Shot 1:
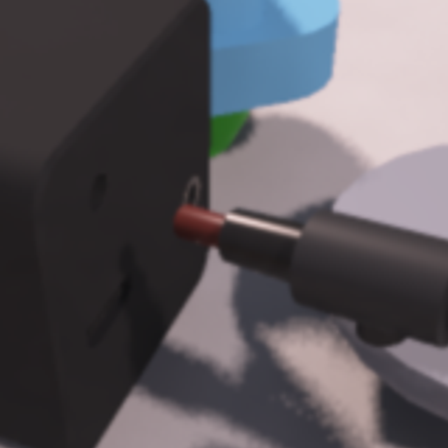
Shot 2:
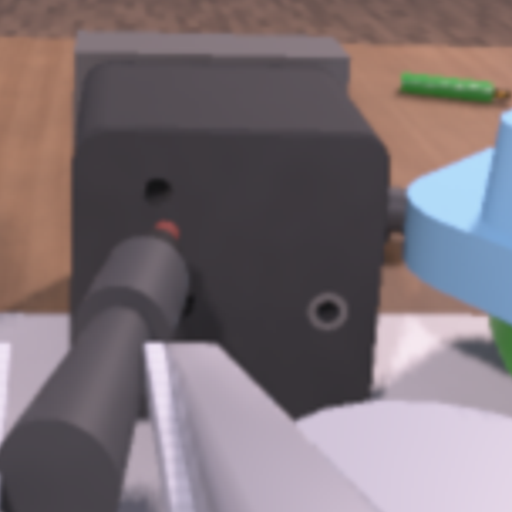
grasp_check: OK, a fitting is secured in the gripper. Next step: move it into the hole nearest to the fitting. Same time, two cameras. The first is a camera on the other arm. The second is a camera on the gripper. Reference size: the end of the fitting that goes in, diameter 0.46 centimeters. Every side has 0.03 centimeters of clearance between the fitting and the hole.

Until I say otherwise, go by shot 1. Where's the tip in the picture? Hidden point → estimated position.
(182, 221)

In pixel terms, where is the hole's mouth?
(99, 192)

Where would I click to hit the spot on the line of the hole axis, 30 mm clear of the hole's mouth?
(309, 245)

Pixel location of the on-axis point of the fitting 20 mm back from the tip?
(313, 257)

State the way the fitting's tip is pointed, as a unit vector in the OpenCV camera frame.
[-0.82, -0.30, 0.48]

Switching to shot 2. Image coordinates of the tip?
(165, 234)

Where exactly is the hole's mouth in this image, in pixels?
(157, 192)

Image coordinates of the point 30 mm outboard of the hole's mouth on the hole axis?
(164, 278)

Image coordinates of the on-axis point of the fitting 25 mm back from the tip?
(140, 291)

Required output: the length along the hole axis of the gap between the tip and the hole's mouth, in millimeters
11.9

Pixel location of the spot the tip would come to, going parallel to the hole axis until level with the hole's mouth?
(162, 203)

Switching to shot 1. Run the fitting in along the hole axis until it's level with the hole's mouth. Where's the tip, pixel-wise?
(104, 200)

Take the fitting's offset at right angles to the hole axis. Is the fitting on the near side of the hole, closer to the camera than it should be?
No

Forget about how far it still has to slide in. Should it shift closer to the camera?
Yes

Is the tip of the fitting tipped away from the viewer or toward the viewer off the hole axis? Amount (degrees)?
13° away

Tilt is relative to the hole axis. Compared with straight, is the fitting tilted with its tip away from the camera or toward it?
It's tilted with its tip away from the camera.

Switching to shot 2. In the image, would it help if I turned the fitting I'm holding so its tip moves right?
No
